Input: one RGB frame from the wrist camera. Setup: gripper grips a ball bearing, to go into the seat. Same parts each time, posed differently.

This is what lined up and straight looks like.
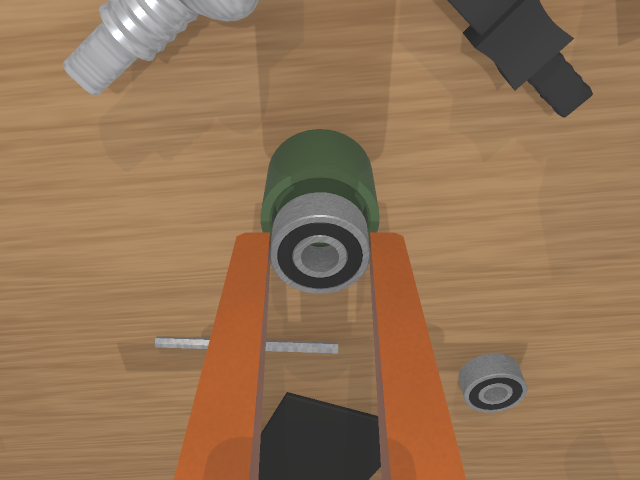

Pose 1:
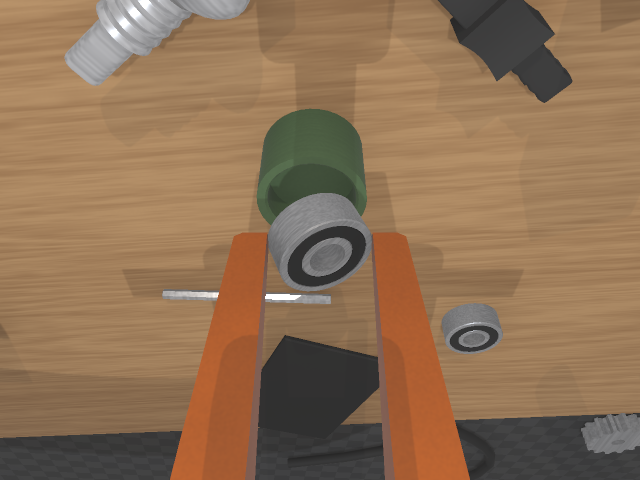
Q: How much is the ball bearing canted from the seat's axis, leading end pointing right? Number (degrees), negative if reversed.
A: -21

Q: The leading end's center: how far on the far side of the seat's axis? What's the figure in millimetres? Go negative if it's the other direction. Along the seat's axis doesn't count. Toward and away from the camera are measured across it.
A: -4.5

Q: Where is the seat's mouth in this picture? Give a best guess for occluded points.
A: (311, 201)

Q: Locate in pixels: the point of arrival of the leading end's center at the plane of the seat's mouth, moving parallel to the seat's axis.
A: (313, 187)

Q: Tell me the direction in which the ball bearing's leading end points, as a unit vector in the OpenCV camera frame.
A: [-0.36, -0.67, 0.65]

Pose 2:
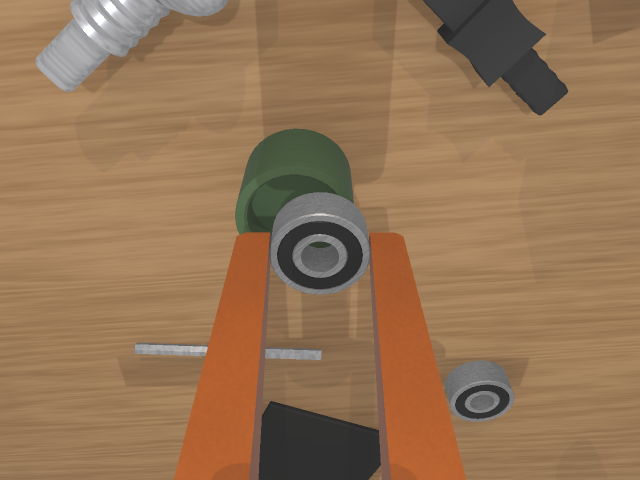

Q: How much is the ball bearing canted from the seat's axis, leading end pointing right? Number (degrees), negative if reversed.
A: 0

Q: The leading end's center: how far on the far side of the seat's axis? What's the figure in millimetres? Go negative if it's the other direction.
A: 1.1

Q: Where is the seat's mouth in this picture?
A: (295, 220)

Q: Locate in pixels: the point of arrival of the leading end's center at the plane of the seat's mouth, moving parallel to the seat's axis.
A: (320, 225)

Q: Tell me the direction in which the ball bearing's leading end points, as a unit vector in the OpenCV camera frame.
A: [0.00, -0.57, 0.82]

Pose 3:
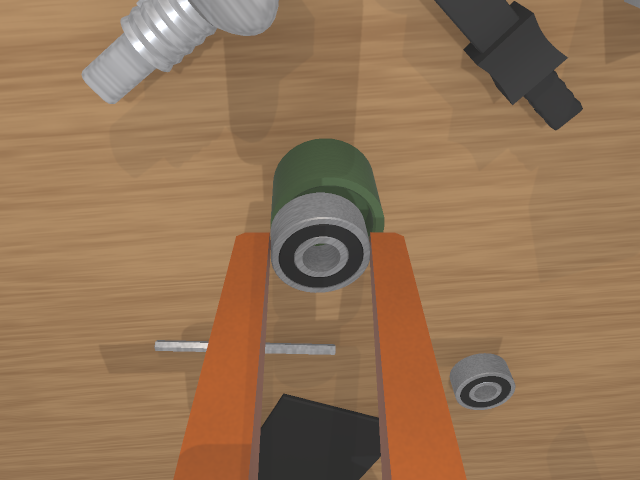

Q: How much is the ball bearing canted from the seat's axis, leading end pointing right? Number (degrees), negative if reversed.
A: -2

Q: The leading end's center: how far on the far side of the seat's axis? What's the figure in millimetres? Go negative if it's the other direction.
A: -4.4

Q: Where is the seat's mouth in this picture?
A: (327, 227)

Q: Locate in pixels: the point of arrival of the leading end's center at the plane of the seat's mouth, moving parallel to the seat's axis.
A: (316, 213)

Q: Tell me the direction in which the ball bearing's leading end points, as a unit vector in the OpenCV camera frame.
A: [-0.08, -0.63, 0.77]

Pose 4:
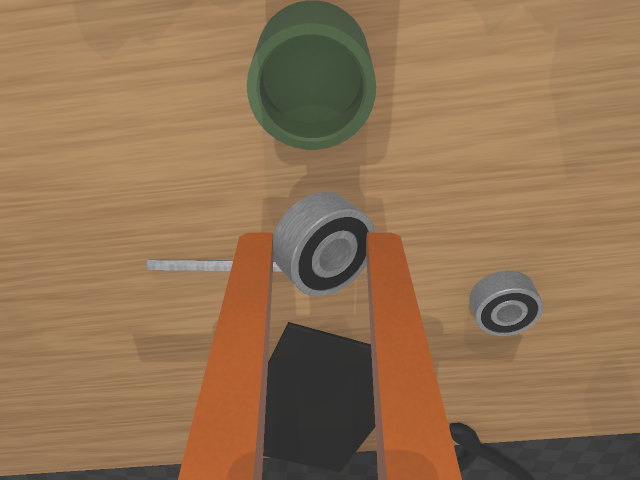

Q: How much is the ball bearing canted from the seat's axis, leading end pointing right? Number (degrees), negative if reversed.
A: -31

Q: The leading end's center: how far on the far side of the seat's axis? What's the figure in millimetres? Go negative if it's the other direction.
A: 28.0

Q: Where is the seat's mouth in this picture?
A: (311, 91)

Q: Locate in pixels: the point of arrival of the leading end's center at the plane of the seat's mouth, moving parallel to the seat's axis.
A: (314, 201)

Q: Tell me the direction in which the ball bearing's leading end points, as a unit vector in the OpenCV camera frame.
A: [-0.52, -0.48, 0.71]

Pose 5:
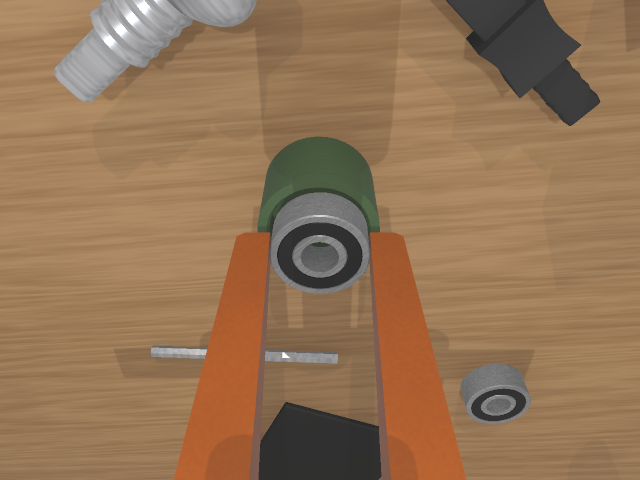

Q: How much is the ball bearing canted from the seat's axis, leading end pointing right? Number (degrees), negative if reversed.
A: 0

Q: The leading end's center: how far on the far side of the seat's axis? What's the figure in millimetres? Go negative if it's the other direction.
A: 0.0

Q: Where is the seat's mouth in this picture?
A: (318, 232)

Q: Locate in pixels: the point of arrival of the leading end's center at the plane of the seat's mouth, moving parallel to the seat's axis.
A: (320, 232)

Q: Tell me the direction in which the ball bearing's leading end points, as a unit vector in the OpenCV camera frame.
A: [0.01, -0.60, 0.80]

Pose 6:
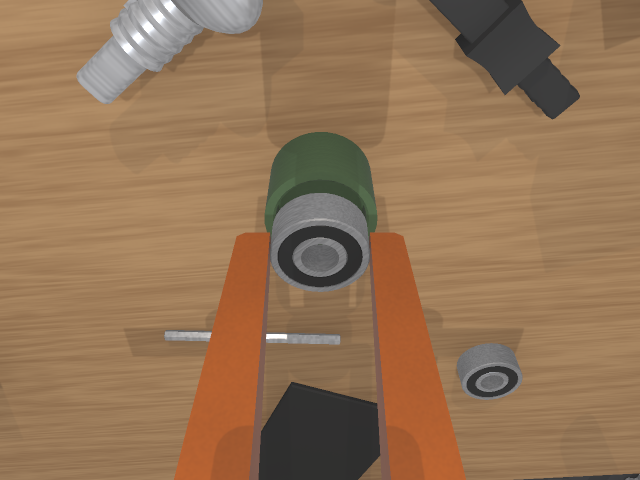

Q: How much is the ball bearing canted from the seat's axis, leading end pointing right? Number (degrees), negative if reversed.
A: 0

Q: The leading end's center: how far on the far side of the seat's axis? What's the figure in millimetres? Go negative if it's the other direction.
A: -4.1

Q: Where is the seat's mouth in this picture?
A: (320, 221)

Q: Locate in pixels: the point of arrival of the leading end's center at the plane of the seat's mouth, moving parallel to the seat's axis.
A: (319, 207)

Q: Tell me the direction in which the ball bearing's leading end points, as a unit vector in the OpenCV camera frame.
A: [0.00, -0.66, 0.75]

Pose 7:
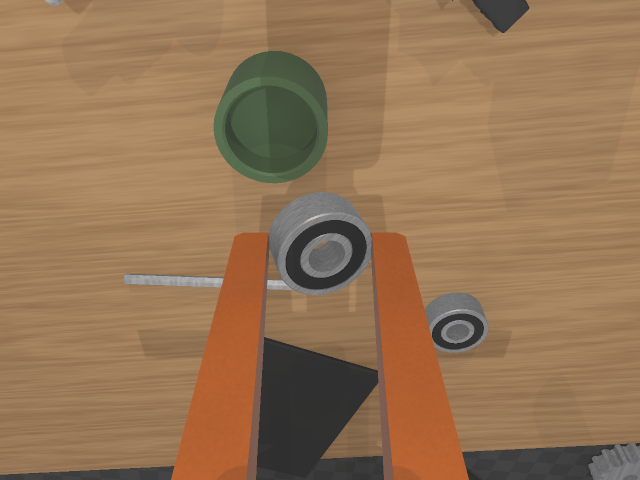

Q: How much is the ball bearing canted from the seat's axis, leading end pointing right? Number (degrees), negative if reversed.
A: -17

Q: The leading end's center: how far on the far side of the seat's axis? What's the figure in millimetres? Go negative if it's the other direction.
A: 13.5

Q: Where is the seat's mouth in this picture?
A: (270, 133)

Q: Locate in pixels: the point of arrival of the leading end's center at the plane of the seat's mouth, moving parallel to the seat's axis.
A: (315, 186)

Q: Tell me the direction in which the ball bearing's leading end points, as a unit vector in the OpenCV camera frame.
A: [-0.29, -0.55, 0.78]
